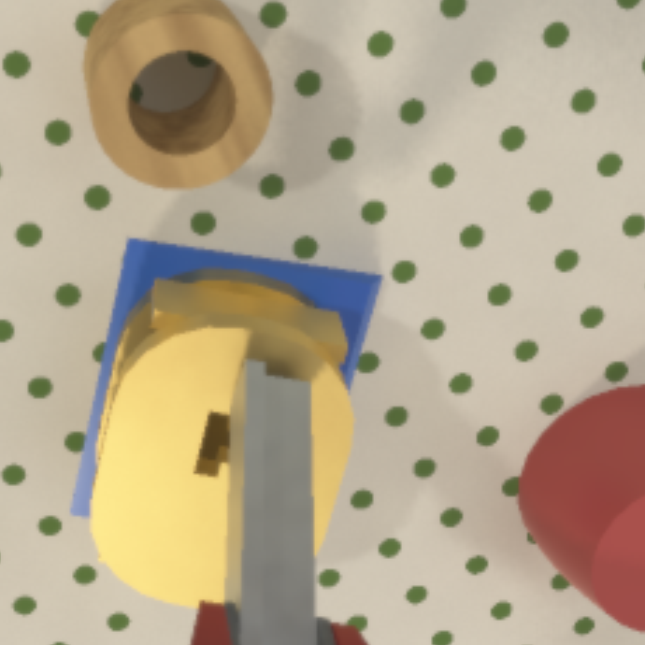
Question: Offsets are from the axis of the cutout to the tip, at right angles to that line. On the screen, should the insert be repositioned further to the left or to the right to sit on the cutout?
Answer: It should be repositioned further to the left.
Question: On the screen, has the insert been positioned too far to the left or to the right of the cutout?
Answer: It has been positioned too far to the right.
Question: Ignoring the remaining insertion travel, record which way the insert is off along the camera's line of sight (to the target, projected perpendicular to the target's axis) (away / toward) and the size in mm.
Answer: Toward, 11.3 mm
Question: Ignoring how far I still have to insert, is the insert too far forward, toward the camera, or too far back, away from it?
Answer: It's too far forward.
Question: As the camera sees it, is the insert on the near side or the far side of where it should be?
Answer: the near side
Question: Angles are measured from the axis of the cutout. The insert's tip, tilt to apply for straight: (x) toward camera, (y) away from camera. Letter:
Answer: y
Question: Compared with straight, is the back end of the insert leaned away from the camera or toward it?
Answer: Away from the camera
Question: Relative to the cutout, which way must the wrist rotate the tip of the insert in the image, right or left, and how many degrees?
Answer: Left, 7 degrees
